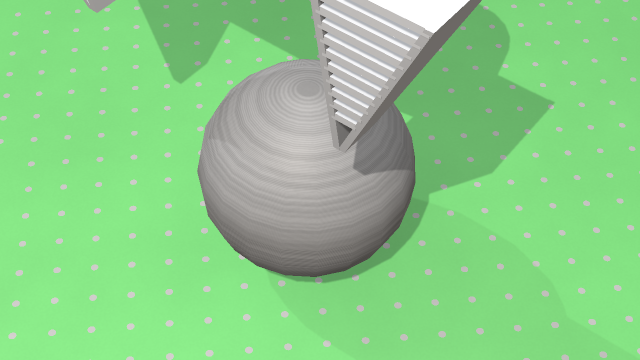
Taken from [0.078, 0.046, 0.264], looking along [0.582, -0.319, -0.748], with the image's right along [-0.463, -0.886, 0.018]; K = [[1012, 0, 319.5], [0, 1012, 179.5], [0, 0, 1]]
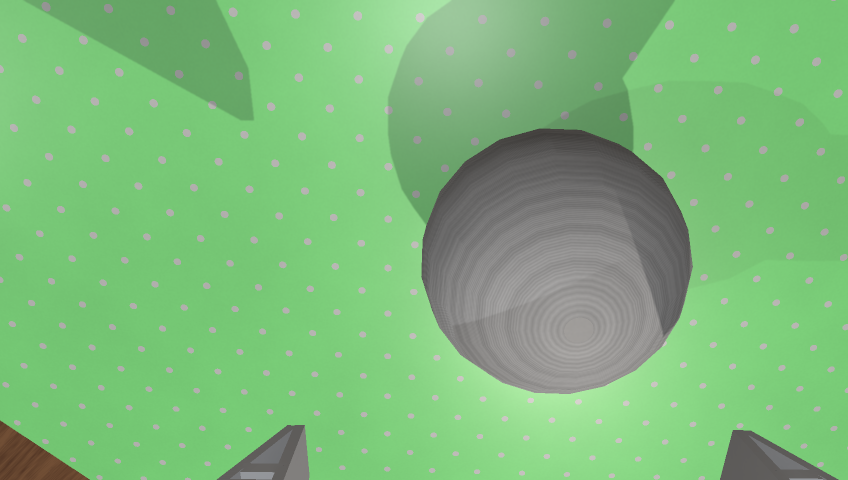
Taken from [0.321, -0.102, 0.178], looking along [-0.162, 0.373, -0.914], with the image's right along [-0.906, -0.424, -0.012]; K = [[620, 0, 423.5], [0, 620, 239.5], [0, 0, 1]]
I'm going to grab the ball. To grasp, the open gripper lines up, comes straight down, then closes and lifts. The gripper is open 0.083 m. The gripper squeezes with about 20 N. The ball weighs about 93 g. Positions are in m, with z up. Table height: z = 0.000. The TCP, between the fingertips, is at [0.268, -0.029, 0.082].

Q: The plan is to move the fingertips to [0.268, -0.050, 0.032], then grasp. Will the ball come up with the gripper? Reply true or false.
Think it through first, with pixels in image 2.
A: Open fingertips: [370, 255] and [691, 257]
Their height above the table: 0.032 m
Way in: clear.
The fingers overlap it by 0.035 m from their tips.
Width at the pads: 0.065 m
Once gripped, the pads press on it head-on.
Weight: about 93 g
Center of mass: [550, 260], 0.001 m horizontally from the middle of where it's gripped
The pads can hold that.
Answer: true
